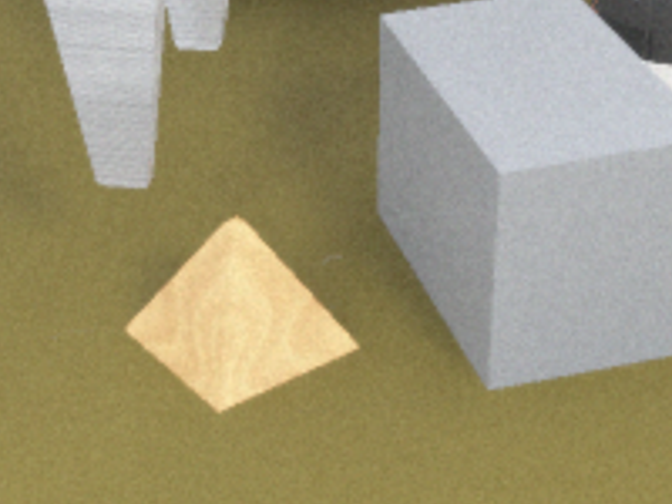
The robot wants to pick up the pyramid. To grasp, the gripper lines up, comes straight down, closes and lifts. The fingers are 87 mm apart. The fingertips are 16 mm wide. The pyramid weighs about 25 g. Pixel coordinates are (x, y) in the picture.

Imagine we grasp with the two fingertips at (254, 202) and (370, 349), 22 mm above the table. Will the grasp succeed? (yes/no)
no
